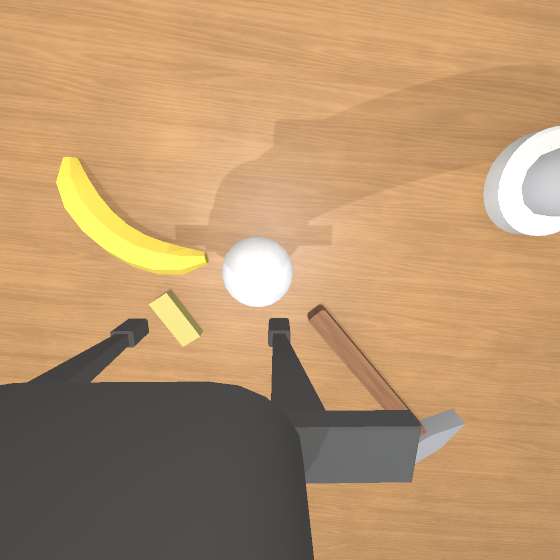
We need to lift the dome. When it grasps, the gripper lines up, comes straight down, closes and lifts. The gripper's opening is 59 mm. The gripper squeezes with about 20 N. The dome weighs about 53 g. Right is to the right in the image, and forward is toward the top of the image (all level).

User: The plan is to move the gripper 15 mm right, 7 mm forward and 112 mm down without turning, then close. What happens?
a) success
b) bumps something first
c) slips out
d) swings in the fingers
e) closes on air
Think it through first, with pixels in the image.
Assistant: Open fingertips: (223, 266) and (288, 266)
Their height above the table: 23 mm
Way in: clear.
The fingers overlap it by 11 mm from their tips.
They meet a corner or a slope.
That's too steep for friction to hold.
Answer: c

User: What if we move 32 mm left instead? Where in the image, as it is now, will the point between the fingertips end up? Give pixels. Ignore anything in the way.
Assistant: (144, 325)

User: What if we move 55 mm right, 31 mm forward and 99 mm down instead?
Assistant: (302, 240)

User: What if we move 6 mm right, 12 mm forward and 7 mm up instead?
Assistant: (216, 308)

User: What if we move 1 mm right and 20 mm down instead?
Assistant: (220, 310)

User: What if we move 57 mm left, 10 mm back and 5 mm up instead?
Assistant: (89, 350)

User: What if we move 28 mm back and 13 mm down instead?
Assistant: (218, 362)

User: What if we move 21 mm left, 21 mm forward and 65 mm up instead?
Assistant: (42, 358)

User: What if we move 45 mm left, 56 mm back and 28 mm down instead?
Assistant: (154, 387)
